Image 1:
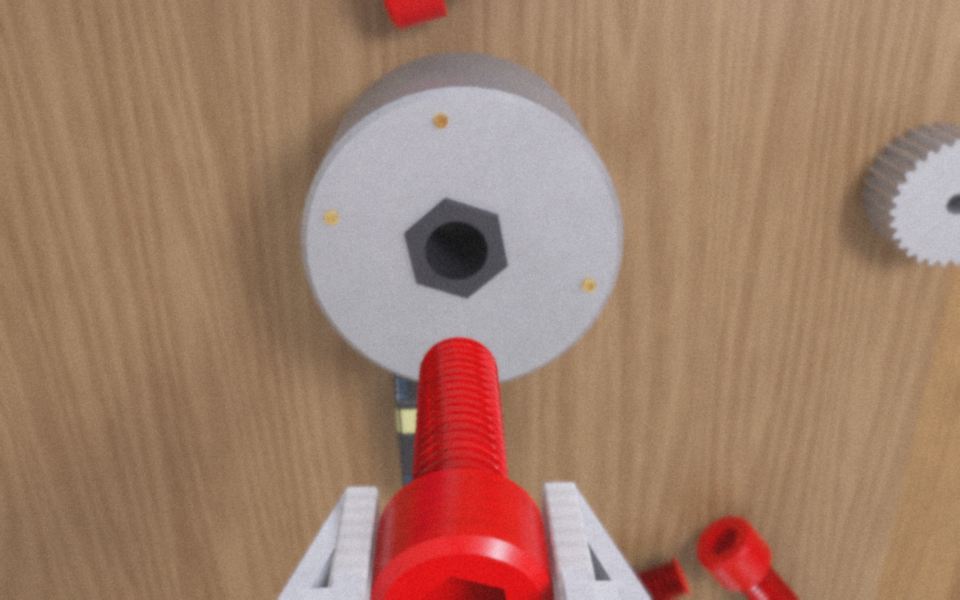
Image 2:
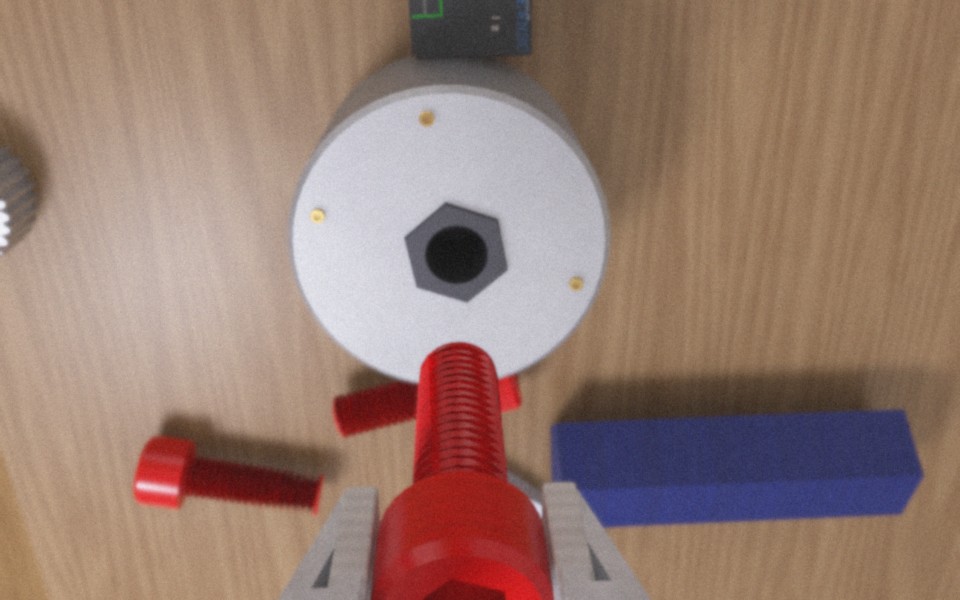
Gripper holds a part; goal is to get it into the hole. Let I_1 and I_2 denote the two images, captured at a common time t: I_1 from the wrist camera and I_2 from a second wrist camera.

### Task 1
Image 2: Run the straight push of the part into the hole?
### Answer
Yes. It's lined up and straight, so slide it straight in.
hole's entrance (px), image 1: (456, 251)
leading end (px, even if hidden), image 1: (458, 369)
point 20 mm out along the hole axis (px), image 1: (457, 281)
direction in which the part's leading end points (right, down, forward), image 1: [-0.03, -0.43, 0.90]
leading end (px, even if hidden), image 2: (458, 374)
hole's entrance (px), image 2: (456, 255)
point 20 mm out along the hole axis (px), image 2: (457, 285)
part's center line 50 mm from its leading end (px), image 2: (461, 544)
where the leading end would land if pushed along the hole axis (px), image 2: (456, 255)
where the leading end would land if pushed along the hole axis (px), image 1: (456, 251)
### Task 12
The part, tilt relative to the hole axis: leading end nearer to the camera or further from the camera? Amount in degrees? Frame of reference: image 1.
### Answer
0°
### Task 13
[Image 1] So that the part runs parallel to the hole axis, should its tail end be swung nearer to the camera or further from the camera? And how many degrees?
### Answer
0°
